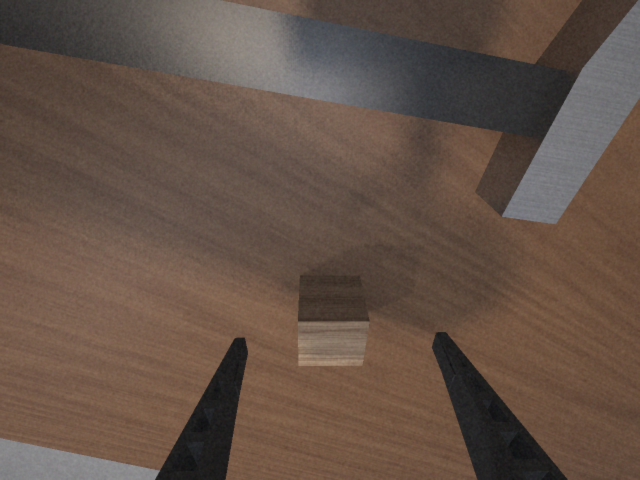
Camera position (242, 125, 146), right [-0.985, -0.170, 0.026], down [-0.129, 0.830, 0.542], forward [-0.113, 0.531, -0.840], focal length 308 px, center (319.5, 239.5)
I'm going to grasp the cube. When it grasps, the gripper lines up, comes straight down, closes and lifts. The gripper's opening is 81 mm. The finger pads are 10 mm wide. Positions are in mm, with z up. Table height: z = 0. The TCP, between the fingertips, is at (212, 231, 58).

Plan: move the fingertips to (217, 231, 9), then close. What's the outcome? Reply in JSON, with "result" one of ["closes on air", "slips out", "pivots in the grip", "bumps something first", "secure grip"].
{"result": "closes on air"}

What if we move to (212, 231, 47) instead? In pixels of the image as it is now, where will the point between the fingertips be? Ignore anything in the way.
(338, 323)

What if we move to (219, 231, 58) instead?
(325, 341)

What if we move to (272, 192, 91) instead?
(150, 326)

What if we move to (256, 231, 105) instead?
(202, 464)

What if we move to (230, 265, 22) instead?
(292, 327)

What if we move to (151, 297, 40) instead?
(411, 397)

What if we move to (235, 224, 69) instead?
(287, 349)

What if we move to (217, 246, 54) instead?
(323, 355)
